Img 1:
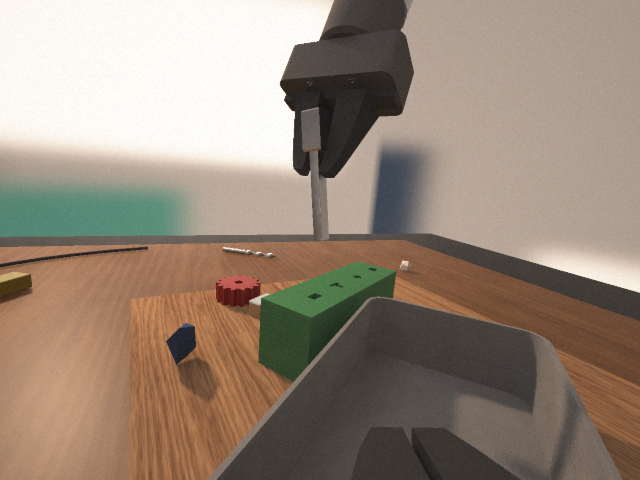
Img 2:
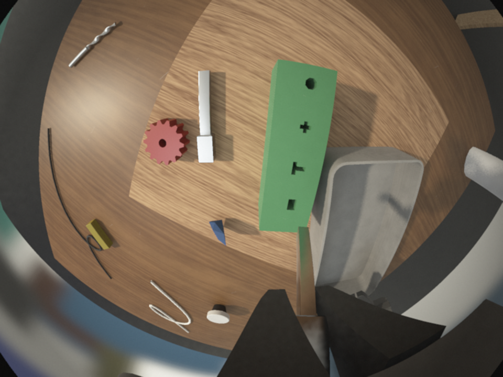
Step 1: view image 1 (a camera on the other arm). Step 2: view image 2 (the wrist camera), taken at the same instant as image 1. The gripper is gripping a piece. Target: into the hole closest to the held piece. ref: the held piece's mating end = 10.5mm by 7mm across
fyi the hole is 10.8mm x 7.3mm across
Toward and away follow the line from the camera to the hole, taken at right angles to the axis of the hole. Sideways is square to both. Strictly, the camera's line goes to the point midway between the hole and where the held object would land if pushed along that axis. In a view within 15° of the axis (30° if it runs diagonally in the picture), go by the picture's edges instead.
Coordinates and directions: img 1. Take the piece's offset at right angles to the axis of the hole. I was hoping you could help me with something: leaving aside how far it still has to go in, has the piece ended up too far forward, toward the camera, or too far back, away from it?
back
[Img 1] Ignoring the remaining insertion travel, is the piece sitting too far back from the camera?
Yes.
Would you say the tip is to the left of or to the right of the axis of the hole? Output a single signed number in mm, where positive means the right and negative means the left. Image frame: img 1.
1.6
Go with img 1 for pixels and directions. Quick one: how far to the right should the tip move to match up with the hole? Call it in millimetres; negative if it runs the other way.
-1.6
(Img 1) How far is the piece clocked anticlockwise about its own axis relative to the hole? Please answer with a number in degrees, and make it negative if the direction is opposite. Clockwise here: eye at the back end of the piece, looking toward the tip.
4
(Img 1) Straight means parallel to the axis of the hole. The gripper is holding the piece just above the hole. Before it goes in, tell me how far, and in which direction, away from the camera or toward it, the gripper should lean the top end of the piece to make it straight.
5 degrees, toward the camera
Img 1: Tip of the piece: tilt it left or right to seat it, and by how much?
Left by 7°
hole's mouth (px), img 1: [314, 296]
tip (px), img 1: [321, 239]
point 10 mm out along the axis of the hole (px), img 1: [315, 283]
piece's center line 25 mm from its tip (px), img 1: [319, 205]
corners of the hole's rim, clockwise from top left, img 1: [306, 296], [315, 293], [322, 295], [314, 299]
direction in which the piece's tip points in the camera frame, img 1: [0.05, 0.99, 0.11]
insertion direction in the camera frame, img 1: [-0.08, 0.98, 0.20]
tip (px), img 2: [302, 233]
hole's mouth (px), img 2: [291, 204]
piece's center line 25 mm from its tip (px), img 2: [304, 260]
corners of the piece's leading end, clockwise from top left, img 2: [298, 226], [308, 227], [306, 239], [295, 238]
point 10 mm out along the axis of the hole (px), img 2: [293, 211]
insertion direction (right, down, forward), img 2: [0.01, -0.44, 0.90]
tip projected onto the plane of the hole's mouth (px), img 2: [291, 200]
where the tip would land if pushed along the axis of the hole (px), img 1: [317, 294]
